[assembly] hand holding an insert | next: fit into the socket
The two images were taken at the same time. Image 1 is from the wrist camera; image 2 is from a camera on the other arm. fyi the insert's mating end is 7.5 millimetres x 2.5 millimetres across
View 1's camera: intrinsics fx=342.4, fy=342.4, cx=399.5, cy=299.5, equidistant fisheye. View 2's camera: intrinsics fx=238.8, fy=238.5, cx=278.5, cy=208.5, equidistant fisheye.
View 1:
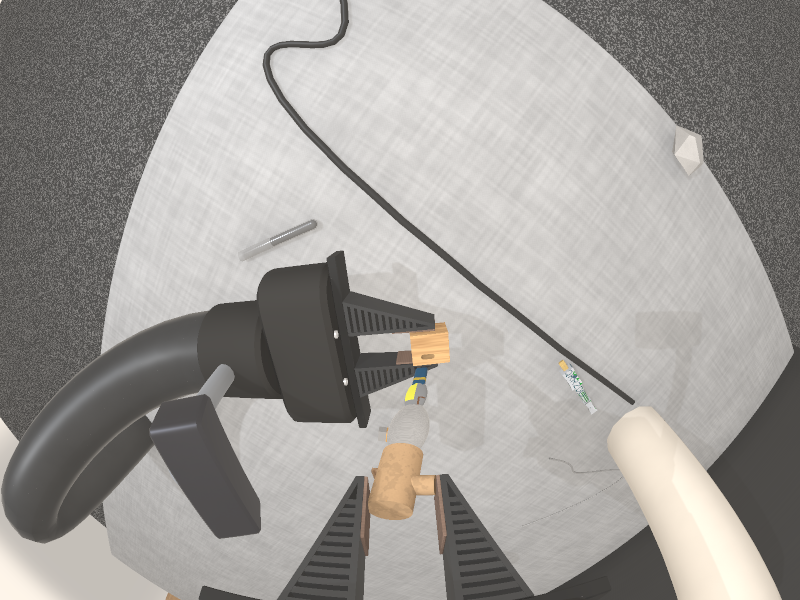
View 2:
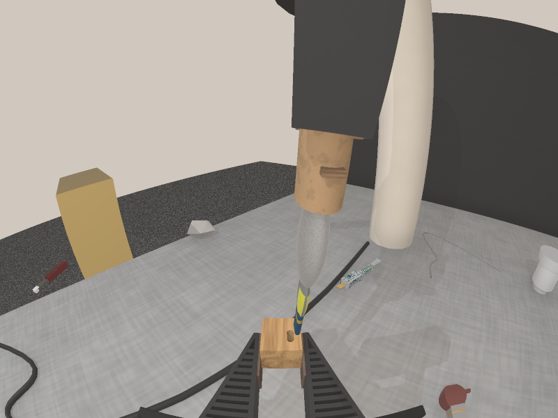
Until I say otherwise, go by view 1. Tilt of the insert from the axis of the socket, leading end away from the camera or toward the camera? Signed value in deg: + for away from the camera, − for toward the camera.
-3
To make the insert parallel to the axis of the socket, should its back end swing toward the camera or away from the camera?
Toward
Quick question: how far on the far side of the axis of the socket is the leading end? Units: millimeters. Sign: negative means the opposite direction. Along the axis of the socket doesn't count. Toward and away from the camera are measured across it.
2.4
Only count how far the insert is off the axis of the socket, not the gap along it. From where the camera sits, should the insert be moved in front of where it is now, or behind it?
in front
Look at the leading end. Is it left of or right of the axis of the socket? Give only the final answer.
Left
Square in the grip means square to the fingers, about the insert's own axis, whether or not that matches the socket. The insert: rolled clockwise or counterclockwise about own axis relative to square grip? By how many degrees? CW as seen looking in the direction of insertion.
Counterclockwise, 11°
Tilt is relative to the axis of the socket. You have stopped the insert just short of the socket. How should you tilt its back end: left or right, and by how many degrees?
Right, 11°
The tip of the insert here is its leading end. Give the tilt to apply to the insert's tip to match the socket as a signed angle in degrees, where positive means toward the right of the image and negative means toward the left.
-11°
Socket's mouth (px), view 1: [427, 356]
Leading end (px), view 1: [421, 369]
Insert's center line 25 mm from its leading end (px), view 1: [416, 394]
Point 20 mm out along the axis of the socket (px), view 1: [430, 372]
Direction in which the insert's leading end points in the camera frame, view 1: [0.17, -0.37, 0.91]
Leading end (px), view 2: [296, 329]
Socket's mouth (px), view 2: [290, 335]
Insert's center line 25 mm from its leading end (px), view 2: [302, 296]
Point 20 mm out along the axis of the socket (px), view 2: [291, 308]
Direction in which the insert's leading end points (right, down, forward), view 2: [-0.05, 0.87, 0.49]
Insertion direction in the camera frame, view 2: [0.01, 0.95, 0.32]
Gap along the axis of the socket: 10.6 mm
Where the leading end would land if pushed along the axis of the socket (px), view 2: [295, 342]
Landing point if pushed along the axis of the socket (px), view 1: [420, 361]
